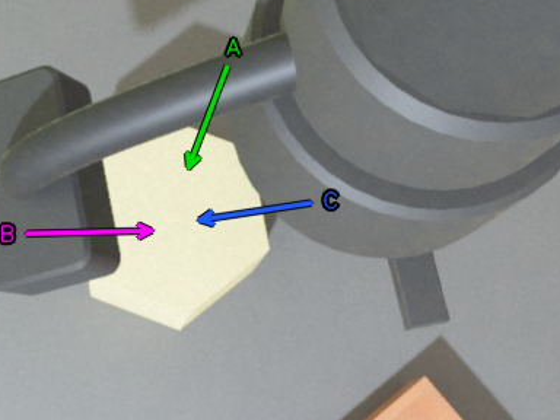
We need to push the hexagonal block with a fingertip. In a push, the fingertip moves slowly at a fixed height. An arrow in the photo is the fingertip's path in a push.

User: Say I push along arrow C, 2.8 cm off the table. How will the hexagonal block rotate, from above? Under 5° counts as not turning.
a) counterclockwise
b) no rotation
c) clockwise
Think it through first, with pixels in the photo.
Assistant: The push goes from [310, 203] to [200, 219].
In the photo, it goes mostly left.
The center of mass is at [167, 226]. Projected to the push's height, it's at [168, 222].
The push's line passes through the center of mass.
Pushing left, through the center of mass, slides it with almost no turn.
Answer: b
